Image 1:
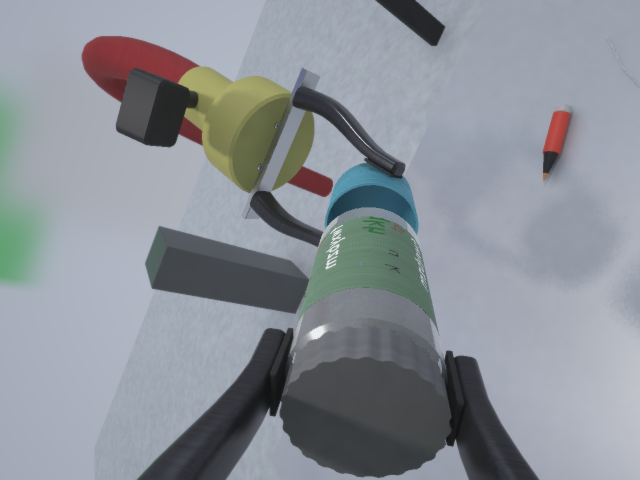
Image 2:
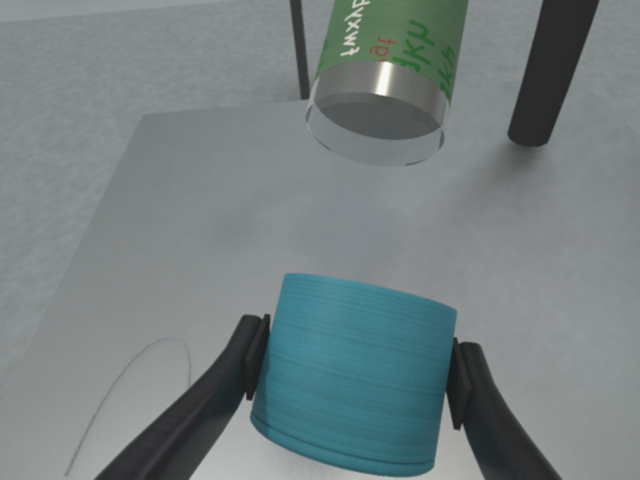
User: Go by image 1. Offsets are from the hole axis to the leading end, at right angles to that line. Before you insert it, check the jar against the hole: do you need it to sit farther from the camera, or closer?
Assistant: Farther

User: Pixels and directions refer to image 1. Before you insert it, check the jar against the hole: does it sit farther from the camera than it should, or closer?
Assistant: Closer

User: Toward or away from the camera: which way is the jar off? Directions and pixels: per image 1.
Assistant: Toward the camera
